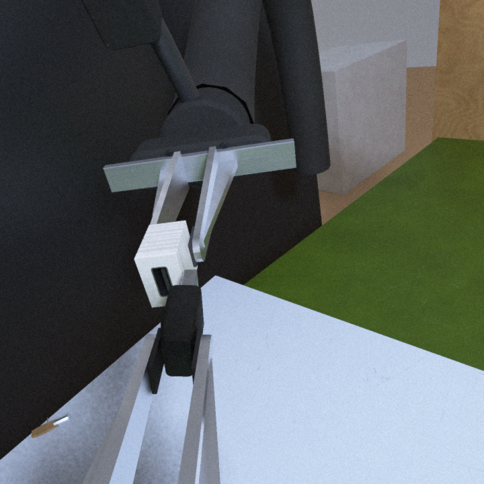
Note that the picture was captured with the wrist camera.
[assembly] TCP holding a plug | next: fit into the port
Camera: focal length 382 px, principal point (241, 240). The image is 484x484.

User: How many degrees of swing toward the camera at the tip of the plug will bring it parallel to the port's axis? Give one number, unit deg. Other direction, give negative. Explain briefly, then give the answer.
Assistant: Tip at (191, 282)
30 mm back along its center line: (179, 350)
If it were straight, that would be at (178, 348)
The difference has a component of 1.6 px away from the camera
At about 2.41 px/mm, that's 1.6 / 2.41 = 0.7 mm
Its tail end leans asin(0.7 / 30) = 1° that way, so its tip points toward the camera
Answer: -1
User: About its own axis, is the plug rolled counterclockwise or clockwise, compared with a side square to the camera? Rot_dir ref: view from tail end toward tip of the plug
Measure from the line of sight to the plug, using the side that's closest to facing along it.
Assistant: counterclockwise
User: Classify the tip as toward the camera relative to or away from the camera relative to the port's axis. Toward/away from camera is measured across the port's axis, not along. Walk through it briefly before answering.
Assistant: Tip at (191, 282), port at (163, 282)
Gap along the axis ≈ 1.0 mm
Pushed straight in, it lands at (192, 280)
Its miss has a component of 7.7 px toward the camera
Scale that way ≈ 2.19 px/mm
Offset = 7.7 / 2.19 = 3.5 mm
Answer: toward
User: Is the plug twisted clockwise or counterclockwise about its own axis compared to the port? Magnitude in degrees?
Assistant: clockwise, 8 deg
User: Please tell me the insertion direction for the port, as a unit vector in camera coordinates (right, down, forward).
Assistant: [0.02, -0.53, 0.84]
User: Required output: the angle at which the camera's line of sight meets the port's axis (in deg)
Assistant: 40 deg
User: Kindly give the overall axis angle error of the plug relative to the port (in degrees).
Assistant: 1 deg
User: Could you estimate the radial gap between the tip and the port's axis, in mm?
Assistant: 10.4 mm
